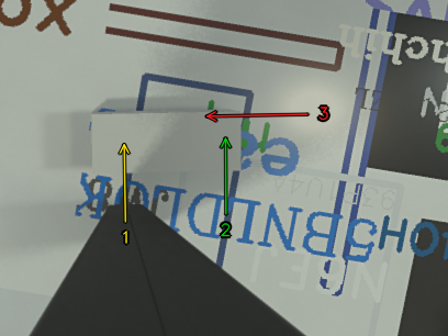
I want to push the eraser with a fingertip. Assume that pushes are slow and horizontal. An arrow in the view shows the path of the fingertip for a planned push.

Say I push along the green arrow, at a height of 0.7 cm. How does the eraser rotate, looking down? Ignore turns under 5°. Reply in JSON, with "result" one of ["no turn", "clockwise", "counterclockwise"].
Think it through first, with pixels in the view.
The push goes from [226, 214] to [225, 138].
In the view, it goes mostly up.
The center of mass is at [163, 140].
The push's line passes right of the center of mass.
Pushing up, right of the center of mass, turns it counterclockwise.
Answer: {"result": "counterclockwise"}
